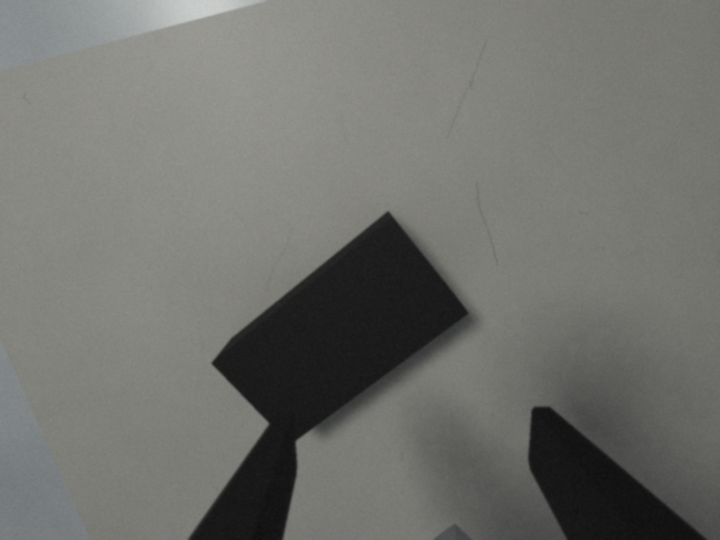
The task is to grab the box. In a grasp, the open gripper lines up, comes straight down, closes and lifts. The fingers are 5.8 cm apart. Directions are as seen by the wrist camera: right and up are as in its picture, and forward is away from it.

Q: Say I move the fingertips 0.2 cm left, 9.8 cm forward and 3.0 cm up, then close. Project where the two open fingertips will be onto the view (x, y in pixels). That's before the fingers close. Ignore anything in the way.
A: (323, 295) and (443, 292)

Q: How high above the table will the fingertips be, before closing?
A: 1.1 cm

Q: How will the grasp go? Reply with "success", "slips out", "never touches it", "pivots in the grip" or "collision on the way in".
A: collision on the way in

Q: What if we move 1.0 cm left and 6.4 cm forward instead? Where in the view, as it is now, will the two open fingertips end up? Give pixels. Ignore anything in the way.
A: (294, 375) and (438, 371)

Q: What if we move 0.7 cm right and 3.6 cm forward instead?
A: (333, 396) and (507, 392)

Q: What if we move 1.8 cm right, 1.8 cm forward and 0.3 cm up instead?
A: (366, 404) and (565, 399)
